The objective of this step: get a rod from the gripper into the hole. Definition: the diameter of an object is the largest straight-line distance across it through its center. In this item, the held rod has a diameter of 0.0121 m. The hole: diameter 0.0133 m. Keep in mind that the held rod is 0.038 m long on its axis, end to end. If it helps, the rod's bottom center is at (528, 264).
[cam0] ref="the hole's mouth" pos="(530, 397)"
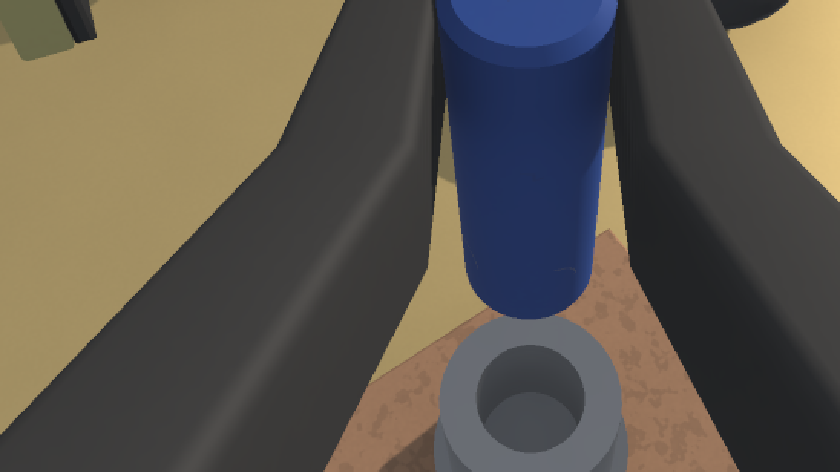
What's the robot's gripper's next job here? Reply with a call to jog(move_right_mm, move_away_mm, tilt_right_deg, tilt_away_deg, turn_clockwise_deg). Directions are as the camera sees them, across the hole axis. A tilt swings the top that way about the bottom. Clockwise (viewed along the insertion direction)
jog(0.0, 0.0, 0, 0, 0)
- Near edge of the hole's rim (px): (531, 452)
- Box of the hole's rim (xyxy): [476, 345, 584, 452]
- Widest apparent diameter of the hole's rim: 109 px
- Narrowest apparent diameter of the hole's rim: 107 px
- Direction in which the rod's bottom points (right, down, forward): [0.01, 0.64, 0.77]
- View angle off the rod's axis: 28°
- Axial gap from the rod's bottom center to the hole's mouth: 34.0 mm
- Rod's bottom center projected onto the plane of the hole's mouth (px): (530, 397)
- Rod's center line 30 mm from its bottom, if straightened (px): (526, 67)
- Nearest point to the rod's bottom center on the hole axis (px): (529, 264)
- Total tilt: 0°
